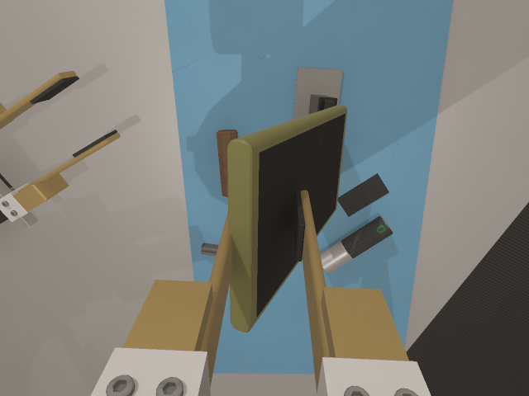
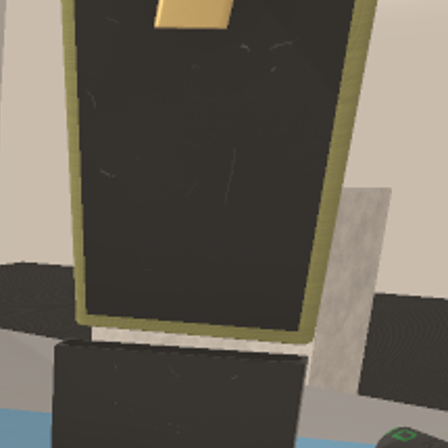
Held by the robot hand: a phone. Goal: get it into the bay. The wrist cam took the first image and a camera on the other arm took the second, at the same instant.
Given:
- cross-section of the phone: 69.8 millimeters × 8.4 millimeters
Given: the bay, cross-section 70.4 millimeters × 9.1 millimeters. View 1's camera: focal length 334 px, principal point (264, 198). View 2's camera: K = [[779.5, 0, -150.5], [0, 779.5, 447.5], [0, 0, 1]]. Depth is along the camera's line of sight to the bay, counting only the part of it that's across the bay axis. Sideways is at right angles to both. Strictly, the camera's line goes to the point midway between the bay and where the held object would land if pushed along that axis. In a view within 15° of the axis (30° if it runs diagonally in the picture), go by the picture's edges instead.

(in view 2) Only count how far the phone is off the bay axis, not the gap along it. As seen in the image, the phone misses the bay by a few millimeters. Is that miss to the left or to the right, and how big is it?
To the right, 3.5 mm

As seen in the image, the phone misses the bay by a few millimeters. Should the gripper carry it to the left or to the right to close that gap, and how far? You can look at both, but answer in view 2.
To the left, 3.5 mm

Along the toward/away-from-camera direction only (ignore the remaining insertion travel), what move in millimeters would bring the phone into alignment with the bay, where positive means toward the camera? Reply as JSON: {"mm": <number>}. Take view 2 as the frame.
{"mm": 7.9}

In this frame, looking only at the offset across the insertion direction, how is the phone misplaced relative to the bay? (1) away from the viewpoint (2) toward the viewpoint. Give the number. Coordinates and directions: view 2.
1

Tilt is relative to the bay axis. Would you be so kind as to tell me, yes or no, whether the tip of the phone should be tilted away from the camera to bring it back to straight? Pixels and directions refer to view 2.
No

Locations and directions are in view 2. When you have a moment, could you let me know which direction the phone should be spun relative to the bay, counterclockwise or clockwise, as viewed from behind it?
Clockwise

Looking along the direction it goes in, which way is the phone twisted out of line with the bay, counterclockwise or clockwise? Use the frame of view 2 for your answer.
It's twisted 2° counterclockwise out of line.
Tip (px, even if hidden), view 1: (335, 161)
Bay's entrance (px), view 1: (321, 155)
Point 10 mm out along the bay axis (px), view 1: (323, 158)
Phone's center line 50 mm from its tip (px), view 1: (311, 182)
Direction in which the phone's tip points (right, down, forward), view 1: [0.43, -0.32, 0.85]
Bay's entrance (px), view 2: (173, 349)
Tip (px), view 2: (187, 328)
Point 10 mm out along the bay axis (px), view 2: (176, 317)
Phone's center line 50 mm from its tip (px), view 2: (196, 177)
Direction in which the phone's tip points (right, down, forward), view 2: [0.23, 0.73, 0.64]
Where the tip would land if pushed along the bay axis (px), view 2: (186, 344)
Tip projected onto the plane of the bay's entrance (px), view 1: (334, 159)

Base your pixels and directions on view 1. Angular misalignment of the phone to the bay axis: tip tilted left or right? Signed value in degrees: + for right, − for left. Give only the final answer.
+24
